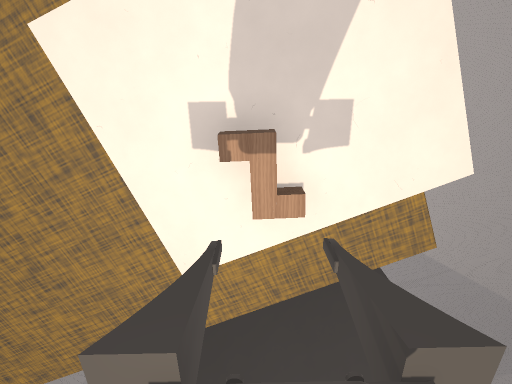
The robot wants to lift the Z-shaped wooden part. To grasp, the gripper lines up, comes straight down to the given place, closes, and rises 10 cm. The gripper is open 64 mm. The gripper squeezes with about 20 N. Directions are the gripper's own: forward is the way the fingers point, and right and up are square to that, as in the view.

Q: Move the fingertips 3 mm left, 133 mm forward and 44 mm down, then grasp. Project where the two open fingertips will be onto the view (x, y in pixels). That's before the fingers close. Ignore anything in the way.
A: [234, 216] and [289, 215]

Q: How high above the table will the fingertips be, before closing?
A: 6 mm

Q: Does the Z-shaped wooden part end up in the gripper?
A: No
